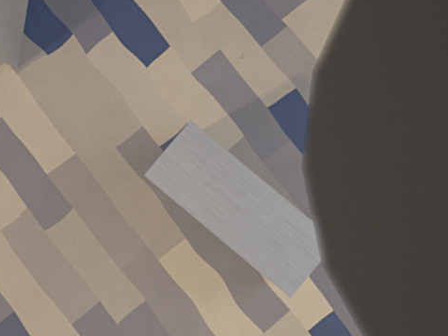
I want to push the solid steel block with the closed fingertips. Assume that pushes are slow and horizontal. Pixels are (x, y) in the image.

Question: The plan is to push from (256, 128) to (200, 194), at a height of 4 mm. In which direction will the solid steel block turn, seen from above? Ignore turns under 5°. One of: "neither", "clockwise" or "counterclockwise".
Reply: counterclockwise
